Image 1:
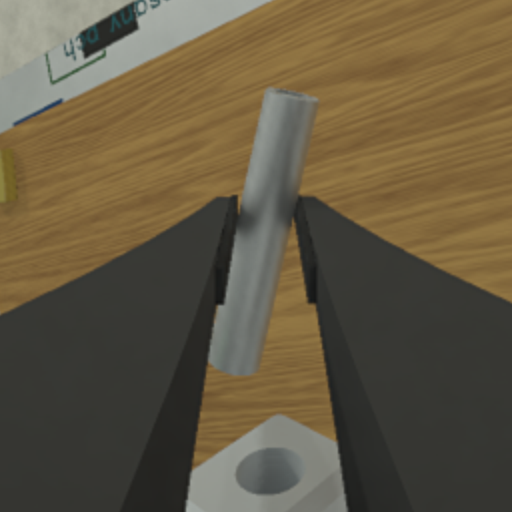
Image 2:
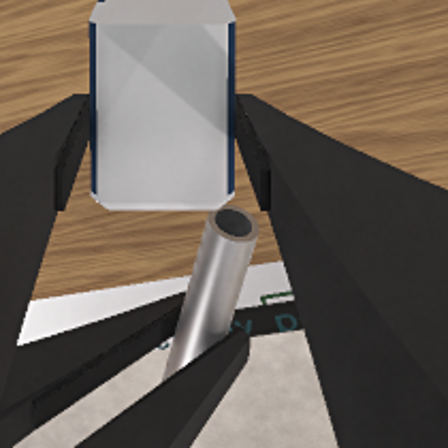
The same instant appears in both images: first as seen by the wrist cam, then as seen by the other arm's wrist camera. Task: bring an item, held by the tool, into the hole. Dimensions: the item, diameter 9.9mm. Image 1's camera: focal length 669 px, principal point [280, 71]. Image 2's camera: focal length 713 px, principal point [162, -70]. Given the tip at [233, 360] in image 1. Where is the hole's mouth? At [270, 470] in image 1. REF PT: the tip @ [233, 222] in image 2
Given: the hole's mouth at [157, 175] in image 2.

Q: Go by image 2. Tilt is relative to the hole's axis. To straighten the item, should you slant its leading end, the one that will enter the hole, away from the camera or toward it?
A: away

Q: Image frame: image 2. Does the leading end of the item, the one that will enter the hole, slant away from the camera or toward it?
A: toward

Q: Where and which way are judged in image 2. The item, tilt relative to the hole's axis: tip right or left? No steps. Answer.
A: Right

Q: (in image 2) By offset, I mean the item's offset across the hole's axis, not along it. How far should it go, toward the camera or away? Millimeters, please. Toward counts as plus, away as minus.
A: +6 mm

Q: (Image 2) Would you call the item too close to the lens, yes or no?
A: No
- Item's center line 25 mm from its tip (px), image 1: [262, 229]
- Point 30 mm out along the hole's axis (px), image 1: [253, 292]
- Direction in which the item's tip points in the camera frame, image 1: [-0.22, 0.97, 0.07]
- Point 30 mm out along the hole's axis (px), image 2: [157, 335]
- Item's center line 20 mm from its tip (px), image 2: [209, 304]
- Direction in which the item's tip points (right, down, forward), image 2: [0.20, -0.93, -0.31]
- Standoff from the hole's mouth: 12 mm
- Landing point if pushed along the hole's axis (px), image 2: [234, 162]
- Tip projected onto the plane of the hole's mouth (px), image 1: [239, 421]

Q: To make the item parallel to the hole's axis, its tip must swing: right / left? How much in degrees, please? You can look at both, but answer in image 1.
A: 17 deg right

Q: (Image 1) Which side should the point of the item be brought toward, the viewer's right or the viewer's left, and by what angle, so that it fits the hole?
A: The viewer's right, 17°
